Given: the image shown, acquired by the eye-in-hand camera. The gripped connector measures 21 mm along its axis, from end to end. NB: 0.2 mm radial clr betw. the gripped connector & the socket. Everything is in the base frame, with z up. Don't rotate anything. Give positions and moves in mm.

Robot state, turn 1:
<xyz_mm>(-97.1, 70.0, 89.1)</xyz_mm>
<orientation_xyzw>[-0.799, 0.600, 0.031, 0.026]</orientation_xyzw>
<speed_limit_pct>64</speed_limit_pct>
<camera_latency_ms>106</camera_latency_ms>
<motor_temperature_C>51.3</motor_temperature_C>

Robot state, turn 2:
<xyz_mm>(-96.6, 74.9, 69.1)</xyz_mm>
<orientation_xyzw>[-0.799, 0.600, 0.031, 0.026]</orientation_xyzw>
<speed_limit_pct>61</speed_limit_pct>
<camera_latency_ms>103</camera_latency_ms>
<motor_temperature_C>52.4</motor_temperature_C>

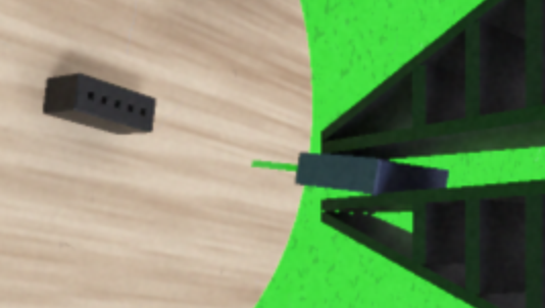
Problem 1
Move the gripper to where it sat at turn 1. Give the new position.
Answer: (-97.1, 70.0, 89.1)
